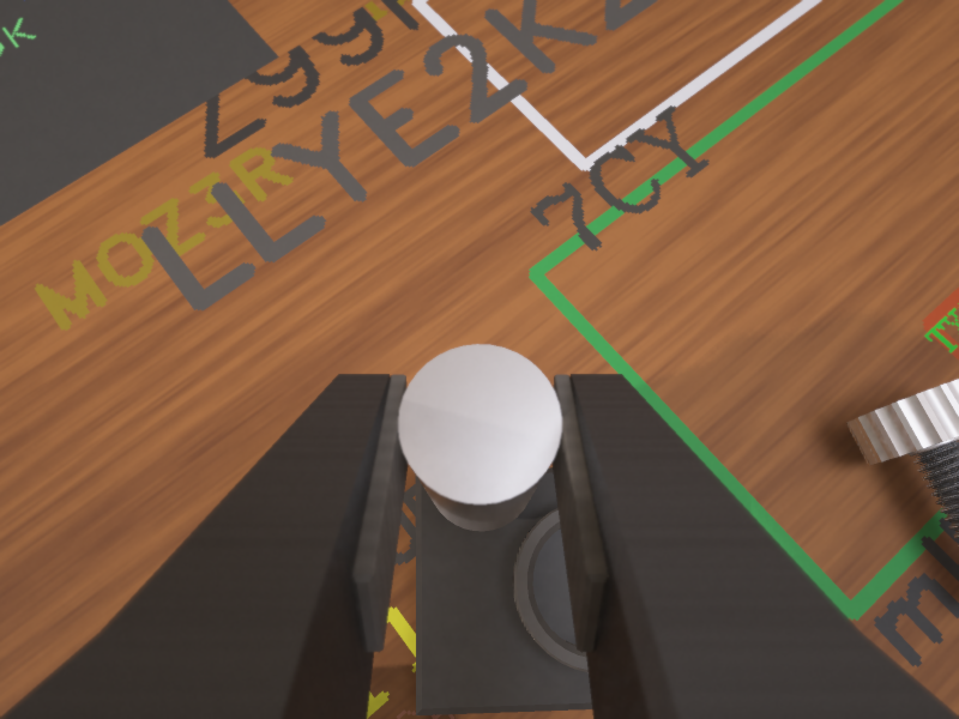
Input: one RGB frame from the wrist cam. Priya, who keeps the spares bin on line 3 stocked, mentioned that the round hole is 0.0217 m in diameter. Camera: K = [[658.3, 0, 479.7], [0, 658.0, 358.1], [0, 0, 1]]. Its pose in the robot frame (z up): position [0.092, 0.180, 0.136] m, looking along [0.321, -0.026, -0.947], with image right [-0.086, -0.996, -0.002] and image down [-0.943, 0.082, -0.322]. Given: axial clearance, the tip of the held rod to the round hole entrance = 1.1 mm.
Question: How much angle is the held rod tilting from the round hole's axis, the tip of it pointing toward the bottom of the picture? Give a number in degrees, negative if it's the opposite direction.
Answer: 0
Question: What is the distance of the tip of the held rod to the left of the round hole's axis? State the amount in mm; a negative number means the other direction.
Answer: 19.8
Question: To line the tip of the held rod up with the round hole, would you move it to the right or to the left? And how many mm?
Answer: 19.8 mm right
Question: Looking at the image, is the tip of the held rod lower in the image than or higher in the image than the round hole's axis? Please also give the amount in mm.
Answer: 18.0 mm higher
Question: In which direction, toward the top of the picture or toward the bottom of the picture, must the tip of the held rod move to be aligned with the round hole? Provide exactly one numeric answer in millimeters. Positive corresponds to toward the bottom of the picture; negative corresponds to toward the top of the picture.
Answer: 18.0
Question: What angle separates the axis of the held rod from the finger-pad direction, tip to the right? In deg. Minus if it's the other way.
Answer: 0
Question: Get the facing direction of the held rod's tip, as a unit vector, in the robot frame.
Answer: [0.00, 0.00, -1.00]
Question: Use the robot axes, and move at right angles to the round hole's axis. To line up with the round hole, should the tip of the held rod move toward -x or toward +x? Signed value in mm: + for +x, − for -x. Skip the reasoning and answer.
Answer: -19.7
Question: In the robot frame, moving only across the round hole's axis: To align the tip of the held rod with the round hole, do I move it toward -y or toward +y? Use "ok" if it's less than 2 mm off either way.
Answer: -y
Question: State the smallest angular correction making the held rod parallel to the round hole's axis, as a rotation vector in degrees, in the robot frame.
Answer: [0, 0, 0]
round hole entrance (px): (596, 583)
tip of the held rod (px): (481, 476)
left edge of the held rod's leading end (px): (427, 476)
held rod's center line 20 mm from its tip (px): (480, 456)
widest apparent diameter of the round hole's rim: 135 px
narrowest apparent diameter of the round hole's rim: 124 px
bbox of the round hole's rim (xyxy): [533, 518, 660, 651]
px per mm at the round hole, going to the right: 5.8
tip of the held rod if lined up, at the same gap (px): (597, 583)
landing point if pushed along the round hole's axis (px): (481, 477)
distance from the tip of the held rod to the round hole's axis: 26.8 mm
